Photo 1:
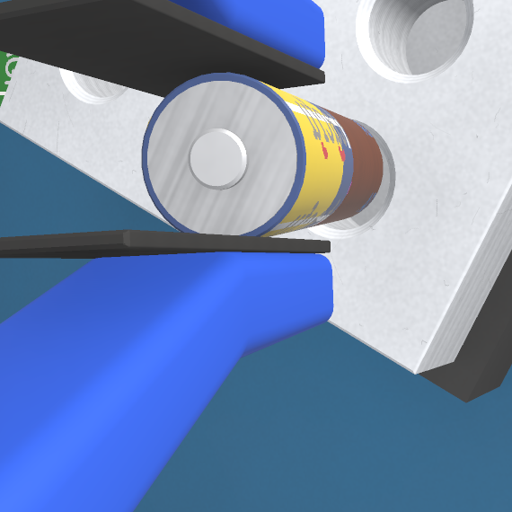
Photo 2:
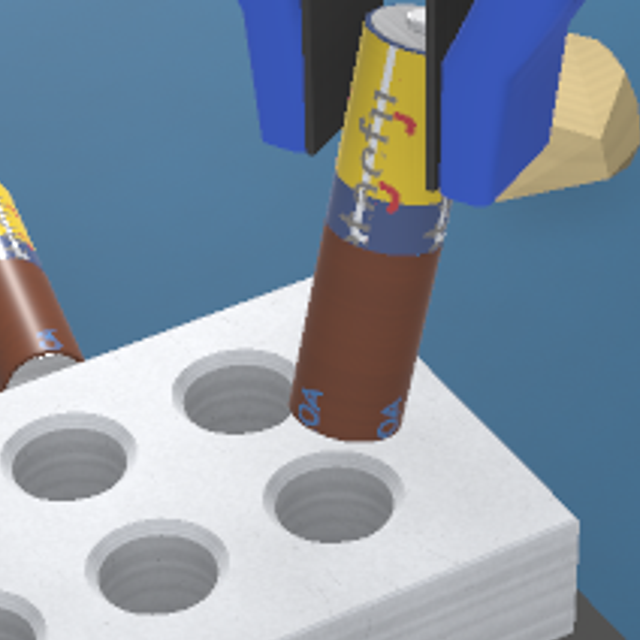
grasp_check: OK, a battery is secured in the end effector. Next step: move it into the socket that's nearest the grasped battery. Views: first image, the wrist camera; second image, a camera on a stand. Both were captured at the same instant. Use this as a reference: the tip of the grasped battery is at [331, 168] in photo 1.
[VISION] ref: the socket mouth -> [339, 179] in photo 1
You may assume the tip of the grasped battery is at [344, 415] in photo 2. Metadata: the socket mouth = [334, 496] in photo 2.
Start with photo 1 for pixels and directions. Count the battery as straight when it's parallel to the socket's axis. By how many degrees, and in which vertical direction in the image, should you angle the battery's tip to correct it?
2° down

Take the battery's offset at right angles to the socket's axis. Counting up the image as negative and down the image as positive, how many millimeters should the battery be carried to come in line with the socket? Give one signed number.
+1.2 mm

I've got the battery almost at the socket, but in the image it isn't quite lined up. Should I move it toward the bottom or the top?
bottom

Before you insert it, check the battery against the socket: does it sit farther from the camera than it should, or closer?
Closer

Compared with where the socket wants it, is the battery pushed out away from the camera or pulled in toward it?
Pulled in

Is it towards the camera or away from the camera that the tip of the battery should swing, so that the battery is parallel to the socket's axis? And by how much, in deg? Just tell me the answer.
towards, 15 degrees
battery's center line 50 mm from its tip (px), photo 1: [220, 159]
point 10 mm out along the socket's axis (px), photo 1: [309, 172]
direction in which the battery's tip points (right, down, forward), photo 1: [0.17, -0.09, 0.98]
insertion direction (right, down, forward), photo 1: [0.41, -0.01, 0.91]
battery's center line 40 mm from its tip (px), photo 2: [409, 111]
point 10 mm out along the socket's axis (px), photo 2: [332, 433]
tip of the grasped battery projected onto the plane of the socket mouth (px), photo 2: [346, 479]
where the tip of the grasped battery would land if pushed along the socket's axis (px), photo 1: [361, 175]
